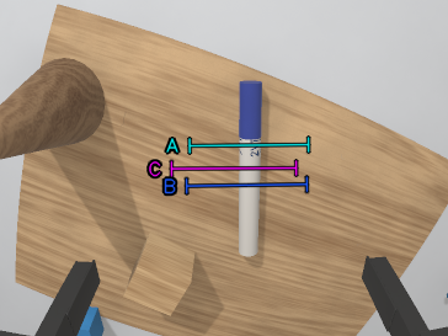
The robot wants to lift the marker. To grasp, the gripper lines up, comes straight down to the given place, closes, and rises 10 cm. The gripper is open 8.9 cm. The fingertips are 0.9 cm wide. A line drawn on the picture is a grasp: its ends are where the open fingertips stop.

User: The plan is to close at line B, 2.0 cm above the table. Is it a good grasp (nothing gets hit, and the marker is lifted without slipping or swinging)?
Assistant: No
